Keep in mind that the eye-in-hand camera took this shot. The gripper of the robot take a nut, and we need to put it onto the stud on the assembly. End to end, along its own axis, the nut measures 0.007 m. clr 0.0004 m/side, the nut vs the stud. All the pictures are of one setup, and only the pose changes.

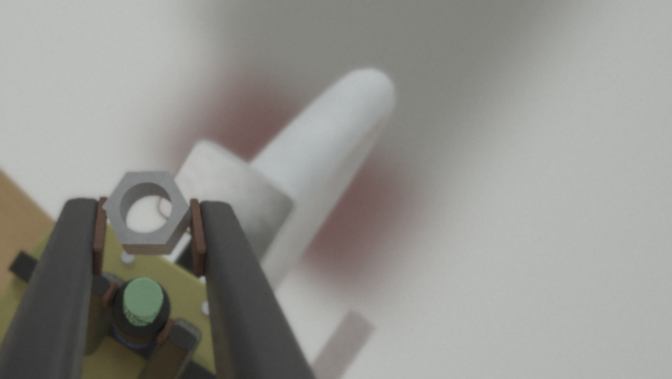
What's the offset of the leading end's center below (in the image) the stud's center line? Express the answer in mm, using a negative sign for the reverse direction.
-11.0

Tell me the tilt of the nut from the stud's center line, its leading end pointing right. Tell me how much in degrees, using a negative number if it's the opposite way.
10.6
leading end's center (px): [151, 219]

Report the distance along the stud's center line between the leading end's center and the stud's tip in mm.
Can't tell exactly from nearly end-on: roughly 14 to 31 mm. A side view would help.

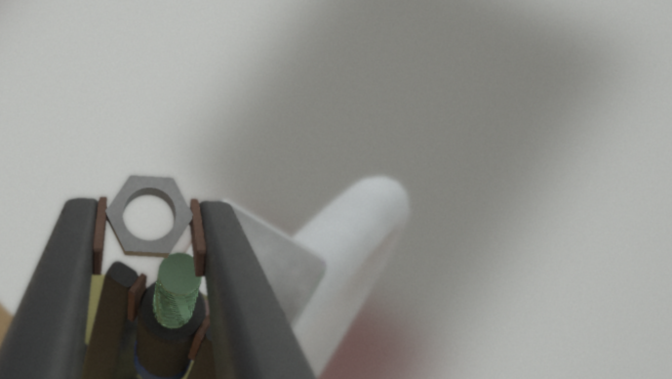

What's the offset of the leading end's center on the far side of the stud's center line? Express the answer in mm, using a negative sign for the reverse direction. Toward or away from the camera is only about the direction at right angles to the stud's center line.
8.2

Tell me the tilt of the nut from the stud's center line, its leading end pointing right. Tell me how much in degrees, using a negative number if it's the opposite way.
-2.2
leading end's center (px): [148, 220]
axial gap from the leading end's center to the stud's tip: 1.5 mm

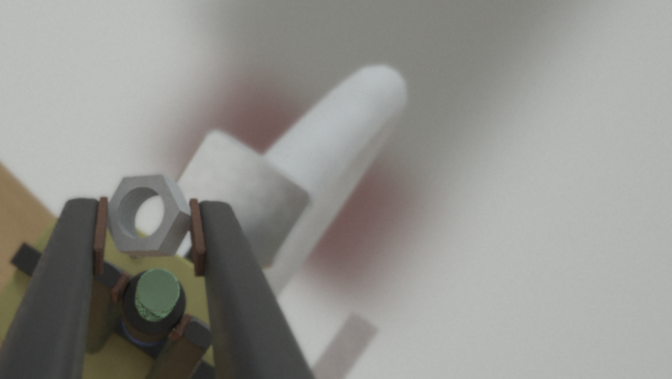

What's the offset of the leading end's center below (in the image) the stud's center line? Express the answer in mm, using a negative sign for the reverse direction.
-11.1

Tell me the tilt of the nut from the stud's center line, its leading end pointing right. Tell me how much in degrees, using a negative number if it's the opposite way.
28.0
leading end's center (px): [157, 220]

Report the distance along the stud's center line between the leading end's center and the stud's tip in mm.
Can't tell exactly from nearly end-on: roughly 0 to 15 mm. A side view would help.

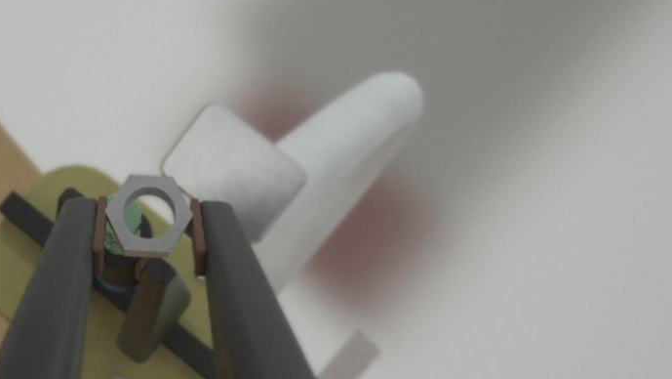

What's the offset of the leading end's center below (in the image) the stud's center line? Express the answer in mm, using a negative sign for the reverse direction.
2.0

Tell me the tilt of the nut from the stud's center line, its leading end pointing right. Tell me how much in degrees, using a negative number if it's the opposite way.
0.0
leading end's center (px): [148, 220]

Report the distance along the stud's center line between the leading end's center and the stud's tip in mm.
Can't tell exactly from nearly end-on: roughly 0 to 12 mm. A side view would help.
